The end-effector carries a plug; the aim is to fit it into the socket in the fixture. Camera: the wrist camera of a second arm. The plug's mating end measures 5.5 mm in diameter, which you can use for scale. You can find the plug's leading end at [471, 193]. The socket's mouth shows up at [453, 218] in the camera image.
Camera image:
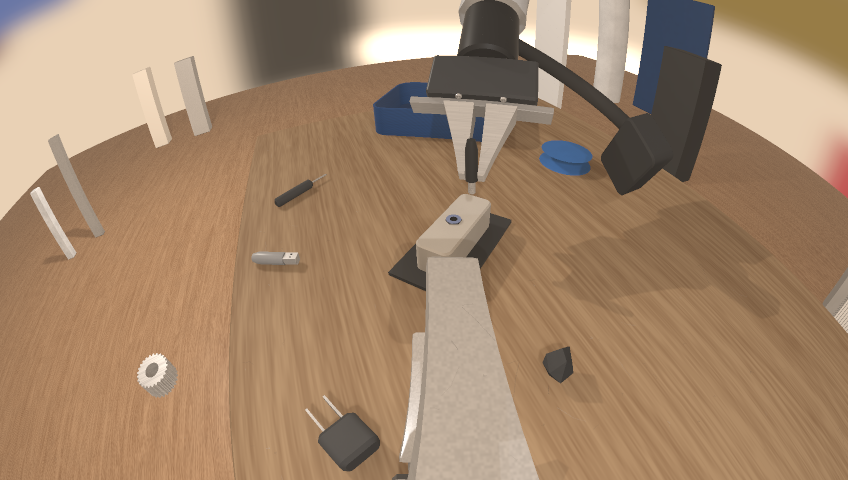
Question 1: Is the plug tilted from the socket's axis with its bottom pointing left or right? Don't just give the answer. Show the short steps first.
Bottom at [471, 193]
30 mm back along its center line: [471, 155]
If it were straight, that would be at [473, 156]
The difference has a component of 2.0 px left
At about 1.46 px/mm, that's 2.0 / 1.46 = 1.4 mm
Its top leans asin(1.4 / 30) = 3° that way, so its bottom points right
So: right

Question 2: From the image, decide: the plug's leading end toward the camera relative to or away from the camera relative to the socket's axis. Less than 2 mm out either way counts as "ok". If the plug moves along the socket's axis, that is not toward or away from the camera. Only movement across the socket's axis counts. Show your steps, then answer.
Bottom at [471, 193], socket at [453, 218]
Gap along the axis ≈ 24.7 mm
Pushed straight in, it lands at [470, 220]
Its miss has a component of 0.8 px toward the camera
Scale that way ≈ 0.77 px/mm
Offset = 0.8 / 0.77 = 1.0 mm
So: ok

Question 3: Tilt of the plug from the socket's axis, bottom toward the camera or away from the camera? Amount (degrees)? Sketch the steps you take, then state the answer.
Bottom at [471, 193]
30 mm back along its center line: [471, 155]
If it were straight, that would be at [473, 156]
The difference has a component of 0.2 px away from the camera
At about 0.63 px/mm, that's 0.2 / 0.63 = 0.3 mm
Its top leans asin(0.3 / 30) = 1° that way, so its bottom points toward the camera
So: toward, 1°
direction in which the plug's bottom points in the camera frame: [0.08, 0.78, 0.62]
